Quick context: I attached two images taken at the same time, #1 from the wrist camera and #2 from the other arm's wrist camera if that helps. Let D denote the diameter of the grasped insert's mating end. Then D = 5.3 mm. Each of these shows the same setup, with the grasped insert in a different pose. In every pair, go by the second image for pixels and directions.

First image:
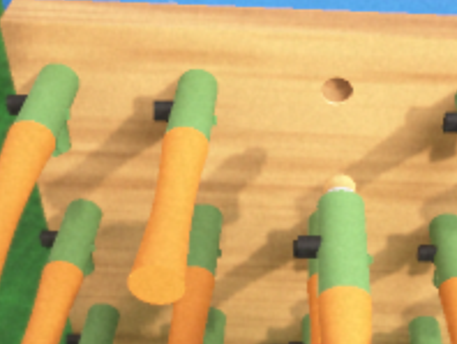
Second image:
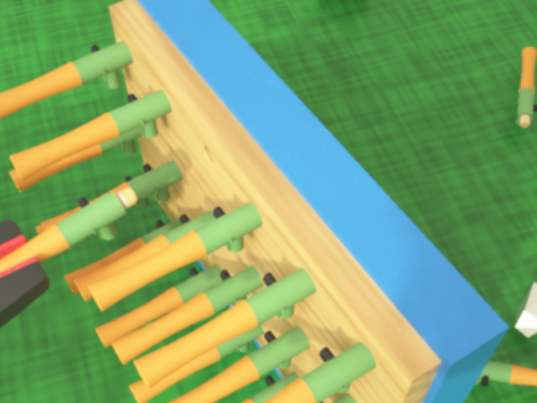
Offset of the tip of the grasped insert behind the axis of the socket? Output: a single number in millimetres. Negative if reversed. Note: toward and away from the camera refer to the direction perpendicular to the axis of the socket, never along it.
1.0

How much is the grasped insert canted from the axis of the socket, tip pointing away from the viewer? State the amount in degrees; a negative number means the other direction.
-5

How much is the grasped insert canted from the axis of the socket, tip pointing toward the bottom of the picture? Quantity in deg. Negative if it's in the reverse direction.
-5

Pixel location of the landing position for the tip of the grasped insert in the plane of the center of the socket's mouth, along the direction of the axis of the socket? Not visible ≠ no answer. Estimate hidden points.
(208, 157)

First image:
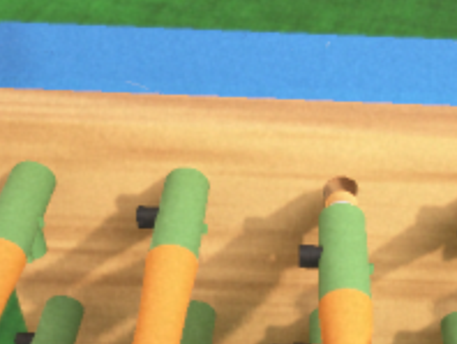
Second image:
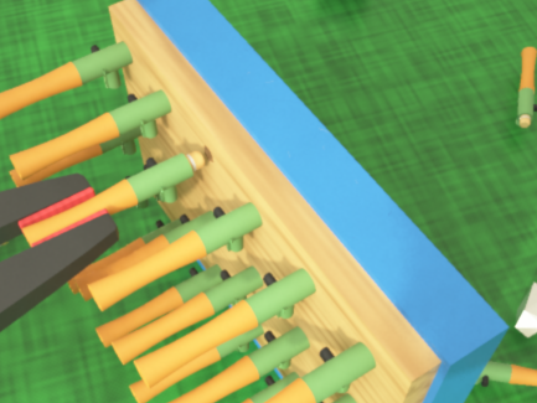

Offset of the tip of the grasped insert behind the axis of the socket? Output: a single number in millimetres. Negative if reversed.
0.0

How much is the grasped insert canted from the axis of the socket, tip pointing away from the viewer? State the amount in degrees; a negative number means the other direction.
0

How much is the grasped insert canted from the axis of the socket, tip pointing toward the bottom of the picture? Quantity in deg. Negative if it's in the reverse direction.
0

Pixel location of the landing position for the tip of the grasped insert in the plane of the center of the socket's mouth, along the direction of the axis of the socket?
(208, 154)

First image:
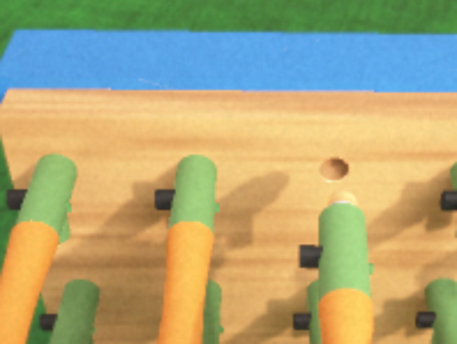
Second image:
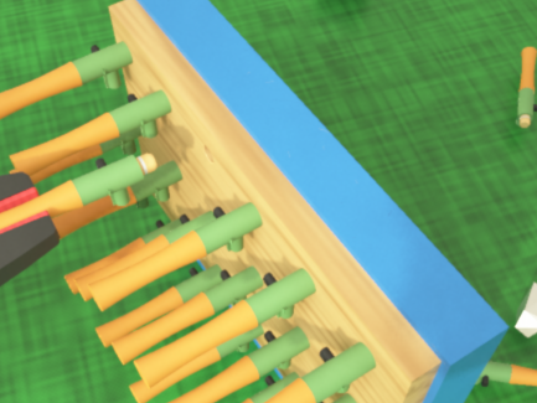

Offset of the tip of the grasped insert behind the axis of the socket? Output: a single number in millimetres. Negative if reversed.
-5.5

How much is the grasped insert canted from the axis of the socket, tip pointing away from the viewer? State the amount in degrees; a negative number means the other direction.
-2

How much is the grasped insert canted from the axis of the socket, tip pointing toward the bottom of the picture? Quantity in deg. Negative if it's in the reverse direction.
2

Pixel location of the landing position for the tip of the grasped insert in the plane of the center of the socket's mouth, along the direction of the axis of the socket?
(205, 136)

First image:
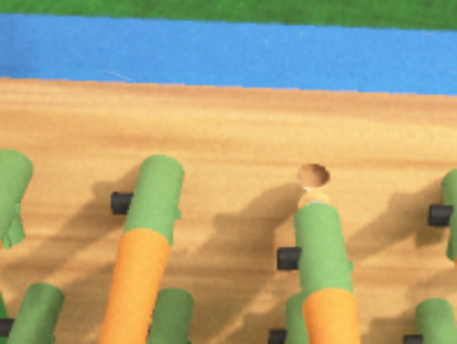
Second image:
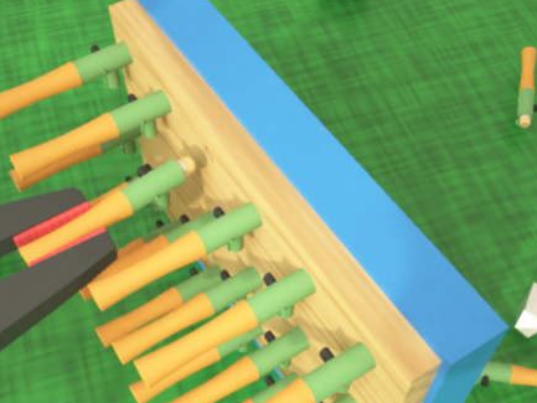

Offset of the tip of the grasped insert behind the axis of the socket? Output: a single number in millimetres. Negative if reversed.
0.0

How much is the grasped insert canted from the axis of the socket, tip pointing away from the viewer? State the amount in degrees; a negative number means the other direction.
4

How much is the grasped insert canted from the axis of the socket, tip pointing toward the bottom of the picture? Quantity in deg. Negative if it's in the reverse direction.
-5

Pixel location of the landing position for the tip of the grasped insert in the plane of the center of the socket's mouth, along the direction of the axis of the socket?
(208, 154)

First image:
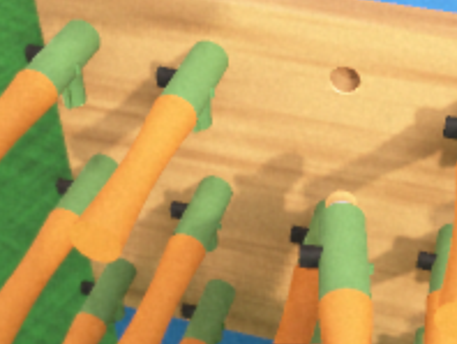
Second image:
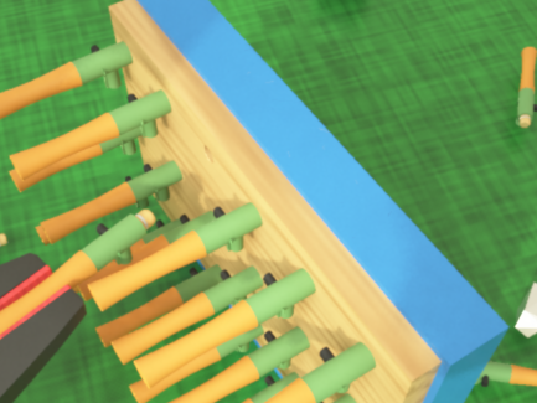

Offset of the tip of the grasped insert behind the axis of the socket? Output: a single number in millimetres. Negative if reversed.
3.6

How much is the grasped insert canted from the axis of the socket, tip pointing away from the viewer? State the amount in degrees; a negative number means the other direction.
9

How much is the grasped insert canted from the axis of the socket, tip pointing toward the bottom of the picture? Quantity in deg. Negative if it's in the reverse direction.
-10

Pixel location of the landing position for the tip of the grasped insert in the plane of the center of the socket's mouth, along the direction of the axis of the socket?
(218, 181)

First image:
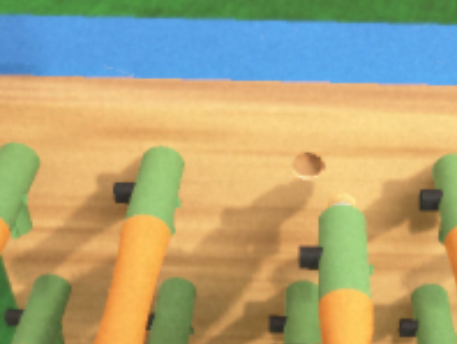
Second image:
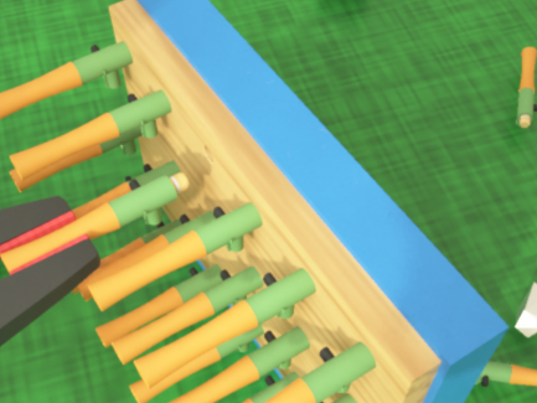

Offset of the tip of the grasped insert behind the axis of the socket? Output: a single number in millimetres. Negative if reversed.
-4.4

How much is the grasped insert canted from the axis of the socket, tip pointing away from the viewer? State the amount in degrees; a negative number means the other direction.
0

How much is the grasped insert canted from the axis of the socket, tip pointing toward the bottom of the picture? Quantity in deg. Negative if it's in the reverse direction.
0

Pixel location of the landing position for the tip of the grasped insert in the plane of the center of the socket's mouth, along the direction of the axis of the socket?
(217, 164)
